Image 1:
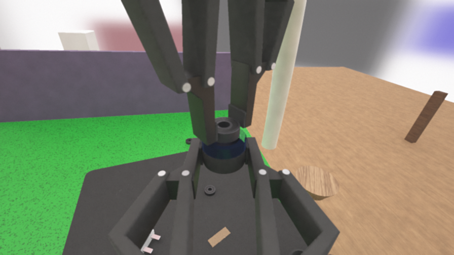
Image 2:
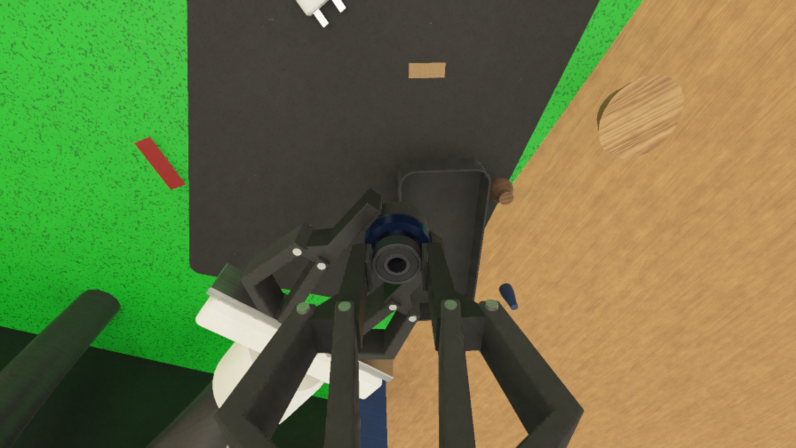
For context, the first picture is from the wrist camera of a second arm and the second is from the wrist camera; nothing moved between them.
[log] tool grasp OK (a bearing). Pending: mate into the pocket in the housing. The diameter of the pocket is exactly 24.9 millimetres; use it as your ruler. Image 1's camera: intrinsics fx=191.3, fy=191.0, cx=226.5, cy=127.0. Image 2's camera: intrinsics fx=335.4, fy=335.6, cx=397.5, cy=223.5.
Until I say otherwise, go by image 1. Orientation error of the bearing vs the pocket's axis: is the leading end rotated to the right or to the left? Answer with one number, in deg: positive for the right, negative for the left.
-1
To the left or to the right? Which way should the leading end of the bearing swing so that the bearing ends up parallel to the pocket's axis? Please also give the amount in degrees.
1 deg right
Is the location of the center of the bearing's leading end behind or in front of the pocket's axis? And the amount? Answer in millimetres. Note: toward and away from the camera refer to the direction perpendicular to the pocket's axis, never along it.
0.4 mm in front
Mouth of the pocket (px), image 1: (223,135)
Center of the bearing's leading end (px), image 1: (223,133)
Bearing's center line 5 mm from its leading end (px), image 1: (223,128)
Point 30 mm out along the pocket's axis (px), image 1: (223,100)
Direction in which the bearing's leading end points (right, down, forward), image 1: [-0.02, 0.85, 0.53]
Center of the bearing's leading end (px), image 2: (396,255)
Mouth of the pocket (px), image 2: (397,252)
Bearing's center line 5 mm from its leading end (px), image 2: (396,261)
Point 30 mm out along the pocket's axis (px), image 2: (398,291)
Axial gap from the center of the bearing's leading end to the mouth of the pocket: 2.4 mm
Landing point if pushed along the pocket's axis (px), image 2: (396,252)
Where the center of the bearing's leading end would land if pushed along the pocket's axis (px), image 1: (223,136)
